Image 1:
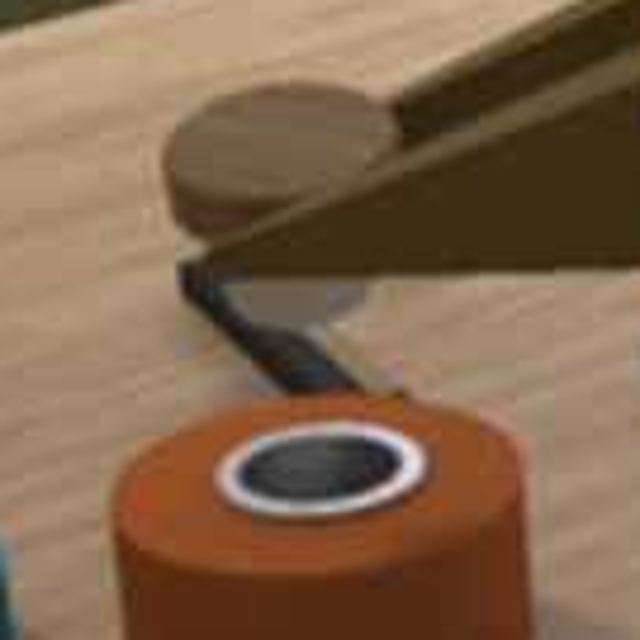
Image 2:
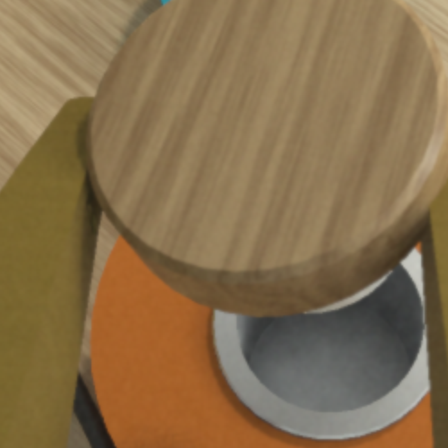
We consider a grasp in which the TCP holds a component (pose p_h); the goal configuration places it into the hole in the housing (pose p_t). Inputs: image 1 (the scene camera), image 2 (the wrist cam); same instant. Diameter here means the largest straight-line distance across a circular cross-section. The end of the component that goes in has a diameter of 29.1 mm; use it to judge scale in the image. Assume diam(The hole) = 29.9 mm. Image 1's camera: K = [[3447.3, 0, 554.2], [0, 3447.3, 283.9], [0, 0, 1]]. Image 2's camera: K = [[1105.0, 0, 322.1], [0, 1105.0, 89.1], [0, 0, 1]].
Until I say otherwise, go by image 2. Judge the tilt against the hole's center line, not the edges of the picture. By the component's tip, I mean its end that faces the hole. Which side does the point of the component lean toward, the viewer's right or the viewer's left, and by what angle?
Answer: The viewer's right, 11°
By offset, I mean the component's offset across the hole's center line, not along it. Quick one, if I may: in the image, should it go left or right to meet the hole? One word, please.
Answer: right
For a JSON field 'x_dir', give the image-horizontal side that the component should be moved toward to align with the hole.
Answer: right
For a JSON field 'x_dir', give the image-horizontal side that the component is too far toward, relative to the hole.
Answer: left
